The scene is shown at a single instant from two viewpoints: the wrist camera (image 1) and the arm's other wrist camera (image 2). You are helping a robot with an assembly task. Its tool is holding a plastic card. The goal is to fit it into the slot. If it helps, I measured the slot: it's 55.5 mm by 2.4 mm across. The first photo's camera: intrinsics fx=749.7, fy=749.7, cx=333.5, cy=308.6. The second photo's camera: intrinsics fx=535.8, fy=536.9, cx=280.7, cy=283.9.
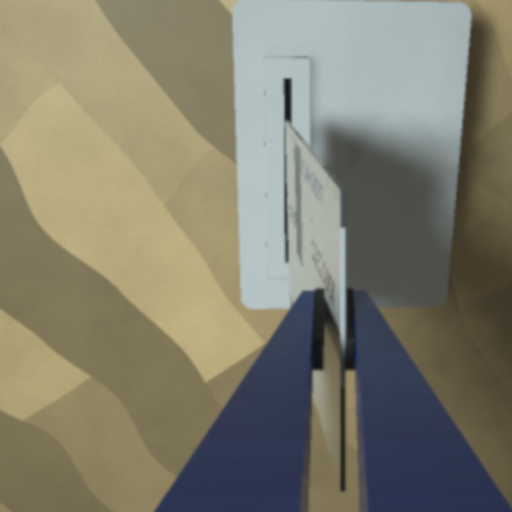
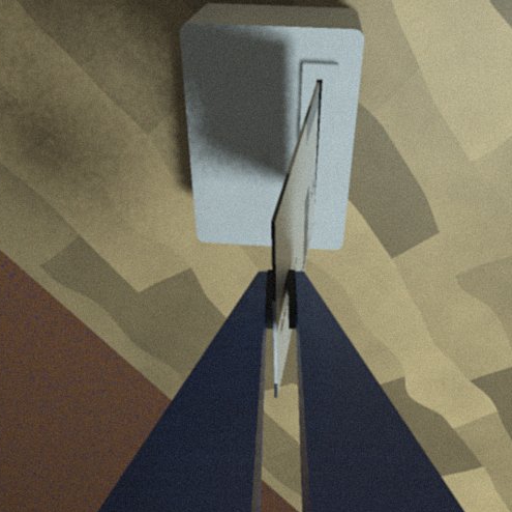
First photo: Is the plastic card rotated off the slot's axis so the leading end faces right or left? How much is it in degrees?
left, 5 deg

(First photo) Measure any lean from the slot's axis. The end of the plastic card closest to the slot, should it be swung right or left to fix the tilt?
It should be swung right.

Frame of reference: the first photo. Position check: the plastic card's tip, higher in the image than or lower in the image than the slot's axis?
lower

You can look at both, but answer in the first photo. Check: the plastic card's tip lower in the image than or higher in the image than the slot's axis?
lower

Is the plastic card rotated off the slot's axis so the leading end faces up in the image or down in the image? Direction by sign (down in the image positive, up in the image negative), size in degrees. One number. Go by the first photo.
2

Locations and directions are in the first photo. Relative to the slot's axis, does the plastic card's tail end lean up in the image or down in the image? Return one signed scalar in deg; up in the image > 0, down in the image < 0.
2

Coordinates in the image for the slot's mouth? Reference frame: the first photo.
[288, 174]

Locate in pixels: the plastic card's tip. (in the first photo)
[289, 223]

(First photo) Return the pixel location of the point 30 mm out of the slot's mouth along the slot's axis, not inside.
[290, 201]

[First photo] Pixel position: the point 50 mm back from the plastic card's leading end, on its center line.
[314, 282]

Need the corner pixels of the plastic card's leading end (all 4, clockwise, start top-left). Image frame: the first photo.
[285, 126], [288, 126], [293, 311], [290, 311]

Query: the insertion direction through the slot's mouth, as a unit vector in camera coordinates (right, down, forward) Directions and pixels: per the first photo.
[-0.08, -0.39, 0.92]

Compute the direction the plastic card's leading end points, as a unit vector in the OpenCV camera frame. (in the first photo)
[-0.16, -0.35, 0.92]

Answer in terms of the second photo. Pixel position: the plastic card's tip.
[314, 159]

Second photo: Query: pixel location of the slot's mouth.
[315, 150]

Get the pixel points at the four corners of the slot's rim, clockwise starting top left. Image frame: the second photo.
[316, 79], [322, 79], [314, 211], [308, 211]

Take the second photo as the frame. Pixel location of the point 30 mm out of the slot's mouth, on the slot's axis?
[313, 183]

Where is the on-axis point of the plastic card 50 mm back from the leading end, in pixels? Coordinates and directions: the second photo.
[295, 236]

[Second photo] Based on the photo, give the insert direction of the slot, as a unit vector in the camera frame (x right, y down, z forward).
[0.08, -0.59, 0.80]

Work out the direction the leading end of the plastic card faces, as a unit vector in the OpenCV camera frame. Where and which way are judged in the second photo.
[0.16, -0.62, 0.77]

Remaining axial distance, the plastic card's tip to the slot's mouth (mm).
25.9 mm

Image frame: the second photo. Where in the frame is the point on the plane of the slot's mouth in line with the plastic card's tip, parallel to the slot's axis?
[316, 133]

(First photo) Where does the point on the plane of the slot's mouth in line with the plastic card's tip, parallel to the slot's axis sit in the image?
[287, 198]

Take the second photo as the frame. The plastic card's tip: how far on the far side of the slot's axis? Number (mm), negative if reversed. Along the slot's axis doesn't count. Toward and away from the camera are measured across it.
-7.2
